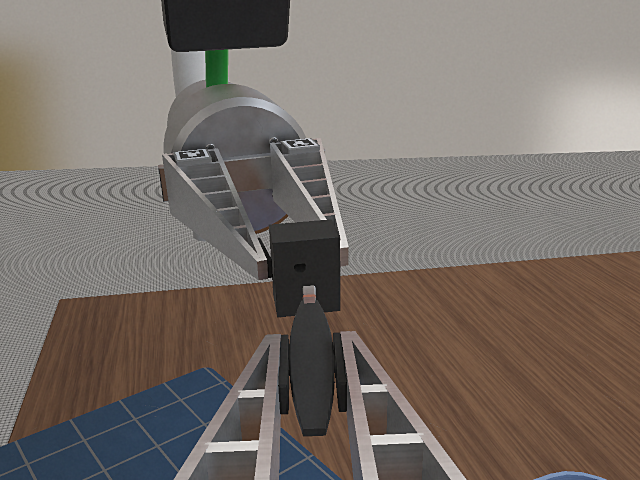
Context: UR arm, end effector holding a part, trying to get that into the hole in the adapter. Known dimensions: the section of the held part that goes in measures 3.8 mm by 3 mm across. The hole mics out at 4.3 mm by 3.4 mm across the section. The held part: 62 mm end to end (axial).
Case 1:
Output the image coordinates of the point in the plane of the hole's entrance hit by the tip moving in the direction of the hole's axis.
[296, 248]
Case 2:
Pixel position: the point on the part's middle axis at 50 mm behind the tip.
[312, 394]
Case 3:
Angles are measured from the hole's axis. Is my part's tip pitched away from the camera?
Yes.
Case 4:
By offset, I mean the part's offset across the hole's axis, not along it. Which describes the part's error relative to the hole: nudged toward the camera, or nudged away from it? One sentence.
It's nudged toward the camera.
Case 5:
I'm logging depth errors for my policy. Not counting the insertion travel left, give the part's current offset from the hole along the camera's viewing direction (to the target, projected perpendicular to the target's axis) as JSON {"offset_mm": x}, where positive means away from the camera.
{"offset_mm": -7}
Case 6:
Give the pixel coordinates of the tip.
[309, 288]
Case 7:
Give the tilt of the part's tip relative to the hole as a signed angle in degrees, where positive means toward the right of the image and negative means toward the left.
+7°
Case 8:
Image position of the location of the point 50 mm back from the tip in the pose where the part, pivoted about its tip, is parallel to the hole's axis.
[342, 399]
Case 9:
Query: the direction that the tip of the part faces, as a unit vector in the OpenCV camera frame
[-0.03, -0.38, 0.93]
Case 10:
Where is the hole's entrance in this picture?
[300, 267]
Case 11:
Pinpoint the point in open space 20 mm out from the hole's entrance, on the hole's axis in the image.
[308, 295]
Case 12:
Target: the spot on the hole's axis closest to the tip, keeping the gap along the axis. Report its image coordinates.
[312, 309]
